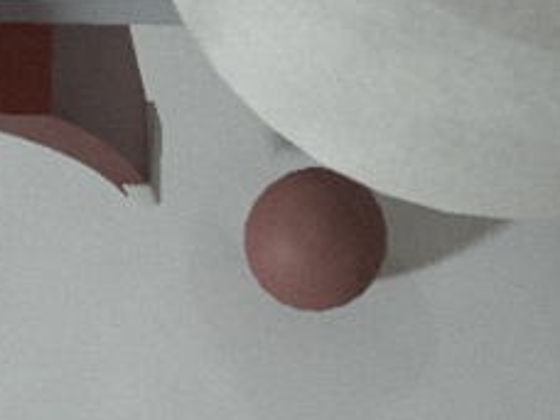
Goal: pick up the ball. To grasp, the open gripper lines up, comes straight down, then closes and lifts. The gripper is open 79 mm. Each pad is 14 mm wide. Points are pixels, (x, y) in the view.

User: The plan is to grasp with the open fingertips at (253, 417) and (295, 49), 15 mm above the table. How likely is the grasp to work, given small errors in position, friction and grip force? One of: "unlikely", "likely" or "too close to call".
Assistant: likely
